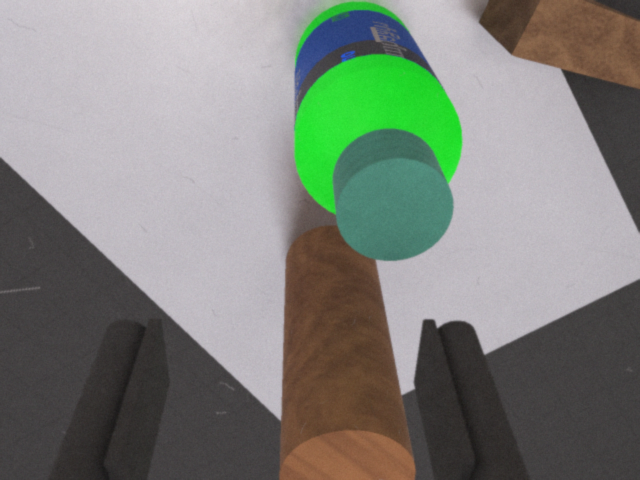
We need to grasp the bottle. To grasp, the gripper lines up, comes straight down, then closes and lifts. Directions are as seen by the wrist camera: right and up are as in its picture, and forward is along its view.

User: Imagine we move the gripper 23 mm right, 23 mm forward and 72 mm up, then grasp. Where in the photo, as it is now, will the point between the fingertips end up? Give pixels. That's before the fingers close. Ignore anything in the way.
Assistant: [398, 20]

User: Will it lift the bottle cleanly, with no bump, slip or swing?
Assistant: No.

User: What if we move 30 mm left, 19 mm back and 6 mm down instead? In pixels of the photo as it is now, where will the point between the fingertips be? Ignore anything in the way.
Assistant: [104, 405]

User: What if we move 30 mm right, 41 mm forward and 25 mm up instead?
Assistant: [415, 226]

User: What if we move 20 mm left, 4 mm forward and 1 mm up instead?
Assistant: [196, 343]

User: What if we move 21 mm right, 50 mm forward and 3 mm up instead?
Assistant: [376, 308]
